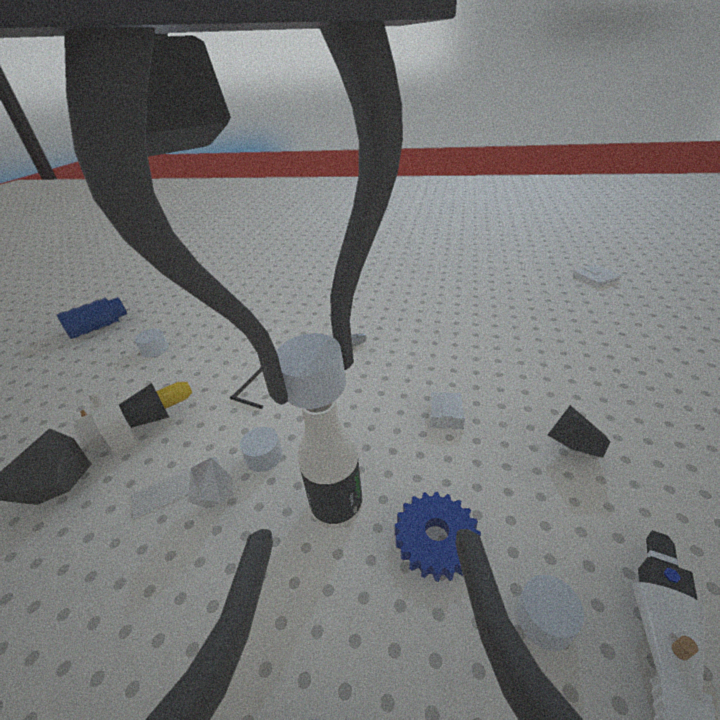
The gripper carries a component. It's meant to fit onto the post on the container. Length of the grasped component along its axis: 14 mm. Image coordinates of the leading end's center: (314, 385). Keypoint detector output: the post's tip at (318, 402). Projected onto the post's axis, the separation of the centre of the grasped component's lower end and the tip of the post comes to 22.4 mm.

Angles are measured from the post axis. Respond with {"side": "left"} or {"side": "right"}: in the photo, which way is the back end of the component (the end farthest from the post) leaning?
{"side": "left"}
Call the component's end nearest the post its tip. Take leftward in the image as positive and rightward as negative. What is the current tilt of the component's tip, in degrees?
-2°
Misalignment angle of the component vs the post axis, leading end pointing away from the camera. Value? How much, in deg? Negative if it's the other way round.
1
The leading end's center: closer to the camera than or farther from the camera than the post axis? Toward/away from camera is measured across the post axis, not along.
closer
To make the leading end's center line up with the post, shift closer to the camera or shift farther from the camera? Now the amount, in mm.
16.0 mm farther
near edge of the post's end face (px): (320, 414)
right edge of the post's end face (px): (335, 398)
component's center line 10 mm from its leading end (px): (309, 362)
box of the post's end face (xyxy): [300, 390, 336, 415]
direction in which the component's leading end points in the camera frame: [0.10, 0.77, 0.63]
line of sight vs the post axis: 47°
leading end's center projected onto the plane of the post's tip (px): (323, 432)
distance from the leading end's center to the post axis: 16.0 mm
